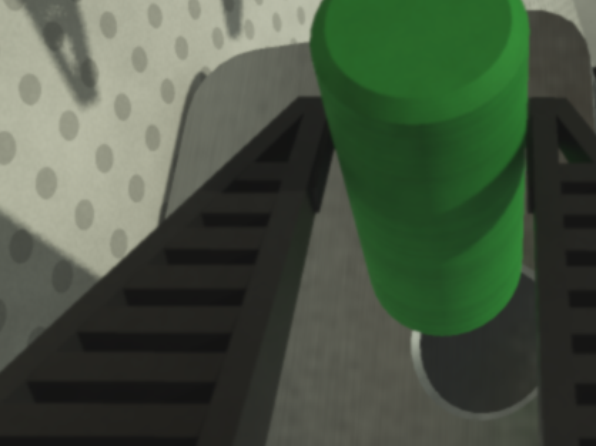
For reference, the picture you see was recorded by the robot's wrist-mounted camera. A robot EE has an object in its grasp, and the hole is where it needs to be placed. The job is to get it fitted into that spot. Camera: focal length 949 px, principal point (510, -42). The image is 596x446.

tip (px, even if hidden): (446, 263)
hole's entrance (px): (485, 334)
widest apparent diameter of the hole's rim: 151 px
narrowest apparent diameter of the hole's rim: 134 px
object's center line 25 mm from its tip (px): (438, 192)
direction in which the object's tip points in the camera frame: [0.00, 0.66, 0.75]
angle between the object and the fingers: 72°
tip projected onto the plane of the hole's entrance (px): (487, 307)
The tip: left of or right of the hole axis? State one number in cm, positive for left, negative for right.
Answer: 0.0
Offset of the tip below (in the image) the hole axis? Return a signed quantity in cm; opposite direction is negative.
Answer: -0.5
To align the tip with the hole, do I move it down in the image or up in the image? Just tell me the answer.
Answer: down
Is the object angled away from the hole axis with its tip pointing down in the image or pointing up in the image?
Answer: down
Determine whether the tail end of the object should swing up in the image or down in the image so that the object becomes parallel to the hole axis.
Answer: down
